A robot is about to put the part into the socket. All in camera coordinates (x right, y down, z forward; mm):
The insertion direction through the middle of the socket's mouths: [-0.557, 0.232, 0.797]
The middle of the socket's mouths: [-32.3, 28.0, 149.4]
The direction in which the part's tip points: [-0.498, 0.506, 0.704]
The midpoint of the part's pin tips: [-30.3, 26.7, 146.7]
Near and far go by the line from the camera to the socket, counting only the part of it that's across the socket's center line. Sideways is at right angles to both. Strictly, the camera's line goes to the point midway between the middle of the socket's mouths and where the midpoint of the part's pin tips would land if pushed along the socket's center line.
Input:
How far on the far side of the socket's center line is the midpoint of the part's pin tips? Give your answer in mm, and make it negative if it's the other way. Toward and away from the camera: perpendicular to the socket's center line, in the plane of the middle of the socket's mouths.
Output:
0.2
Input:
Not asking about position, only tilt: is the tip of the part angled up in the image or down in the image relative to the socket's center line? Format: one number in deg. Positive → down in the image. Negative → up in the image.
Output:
17
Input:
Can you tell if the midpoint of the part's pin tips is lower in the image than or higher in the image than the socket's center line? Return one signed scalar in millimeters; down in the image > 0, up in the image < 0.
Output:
-0.5
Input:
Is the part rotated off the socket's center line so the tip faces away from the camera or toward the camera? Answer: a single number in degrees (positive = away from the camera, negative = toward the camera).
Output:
-2
